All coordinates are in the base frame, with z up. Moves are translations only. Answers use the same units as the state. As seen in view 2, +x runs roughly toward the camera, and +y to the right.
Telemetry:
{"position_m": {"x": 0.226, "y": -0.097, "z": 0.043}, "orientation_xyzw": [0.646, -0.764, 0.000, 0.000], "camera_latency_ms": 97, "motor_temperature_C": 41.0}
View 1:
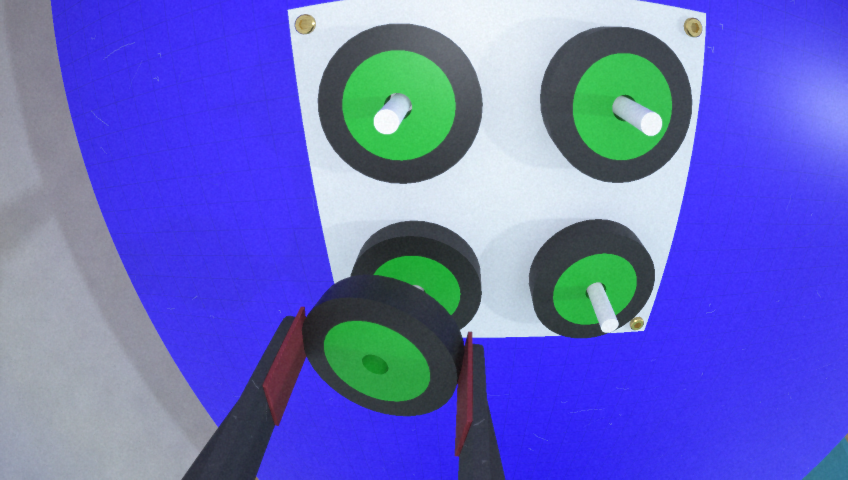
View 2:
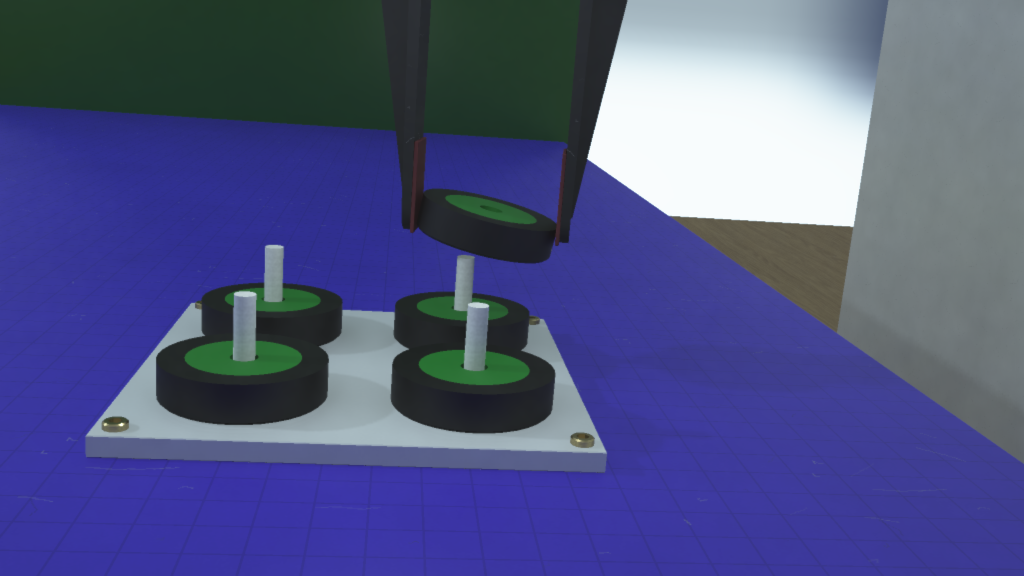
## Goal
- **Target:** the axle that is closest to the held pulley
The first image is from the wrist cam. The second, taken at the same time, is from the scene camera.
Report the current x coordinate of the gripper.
0.226 m
